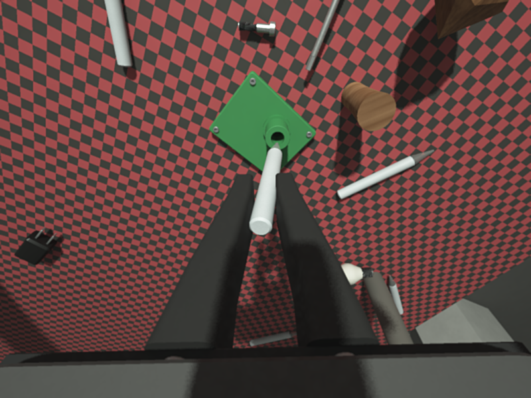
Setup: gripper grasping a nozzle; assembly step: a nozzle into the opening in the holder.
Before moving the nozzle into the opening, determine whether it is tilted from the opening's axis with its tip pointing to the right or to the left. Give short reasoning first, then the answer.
Tip at x=277, y=143
50 mm back along its center line: x=270, y=175
If it were straight, that would be at x=279, y=174
The difference has a component of 9.3 px to the left
At about 1.67 px/mm, that's 9.3 / 1.67 = 5.6 mm
Its tail end leans asin(5.6 / 50) = 6° that way, so its tip points to the right
Final answer: right

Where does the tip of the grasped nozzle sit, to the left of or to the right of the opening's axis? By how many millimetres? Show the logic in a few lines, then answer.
Tip at x=277, y=143, opening at x=277, y=138
Gap along the axis ≈ 14.8 mm
Pushed straight in, it lands at x=276, y=136
Its miss has a component of 1.1 px to the left
Scale that way ≈ 1.23 px/mm
Offset = 1.1 / 1.23 = 0.9 mm
Final answer: left, 0.9 mm

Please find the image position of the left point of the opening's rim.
x=270, y=139

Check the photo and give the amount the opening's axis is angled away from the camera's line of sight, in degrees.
20°

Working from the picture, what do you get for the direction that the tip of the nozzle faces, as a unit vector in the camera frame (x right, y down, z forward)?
[0.10, -0.58, 0.81]

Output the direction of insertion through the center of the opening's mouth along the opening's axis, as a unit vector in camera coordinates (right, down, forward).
[-0.01, -0.58, 0.82]

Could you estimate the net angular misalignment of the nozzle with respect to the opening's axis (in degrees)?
6°
